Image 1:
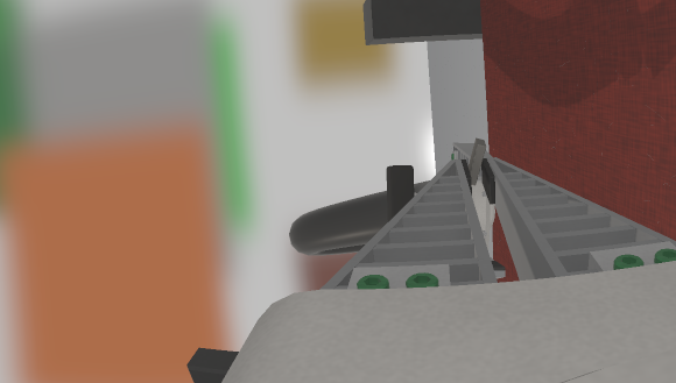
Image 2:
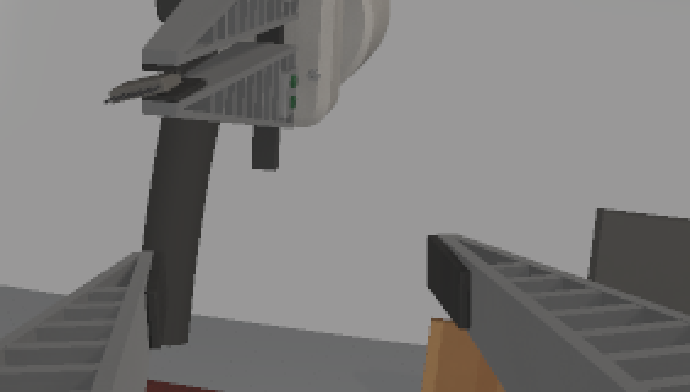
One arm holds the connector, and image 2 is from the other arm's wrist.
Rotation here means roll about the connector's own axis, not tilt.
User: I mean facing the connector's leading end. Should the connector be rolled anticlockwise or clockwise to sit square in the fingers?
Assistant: Clockwise
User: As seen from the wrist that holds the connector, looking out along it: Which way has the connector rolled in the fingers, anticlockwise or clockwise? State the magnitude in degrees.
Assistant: Clockwise, 16.7°
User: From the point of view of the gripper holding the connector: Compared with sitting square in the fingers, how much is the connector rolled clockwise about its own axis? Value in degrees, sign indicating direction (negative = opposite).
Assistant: 16.7
